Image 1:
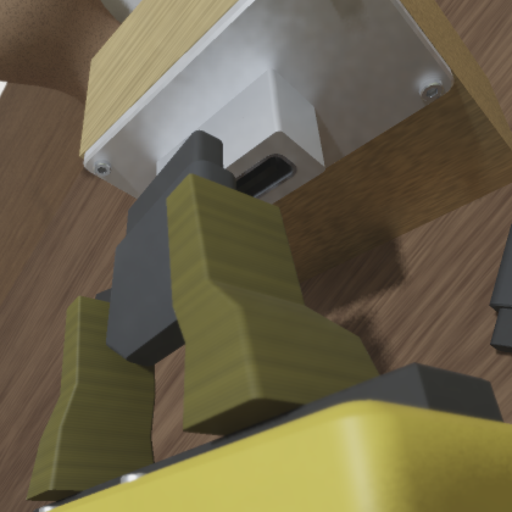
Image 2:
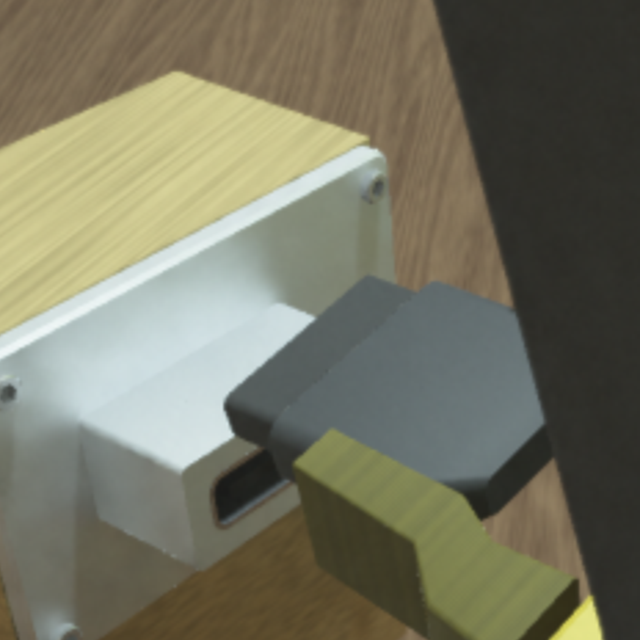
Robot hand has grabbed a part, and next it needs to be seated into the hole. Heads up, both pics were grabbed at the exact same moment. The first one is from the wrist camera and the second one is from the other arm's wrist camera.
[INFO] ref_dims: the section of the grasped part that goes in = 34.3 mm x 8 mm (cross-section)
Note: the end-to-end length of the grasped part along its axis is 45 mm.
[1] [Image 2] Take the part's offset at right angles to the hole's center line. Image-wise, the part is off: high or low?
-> High
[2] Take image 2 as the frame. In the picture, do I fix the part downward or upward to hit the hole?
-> Fix it downward in the picture.
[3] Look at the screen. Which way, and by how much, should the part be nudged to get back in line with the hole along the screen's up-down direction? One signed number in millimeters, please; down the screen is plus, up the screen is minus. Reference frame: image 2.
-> +15.1 mm
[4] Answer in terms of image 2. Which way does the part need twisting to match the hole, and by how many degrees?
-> Clockwise, 10°
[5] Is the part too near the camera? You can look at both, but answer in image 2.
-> Yes
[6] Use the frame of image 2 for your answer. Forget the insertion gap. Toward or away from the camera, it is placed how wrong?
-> Too much toward the camera
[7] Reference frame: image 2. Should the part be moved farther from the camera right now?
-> Yes
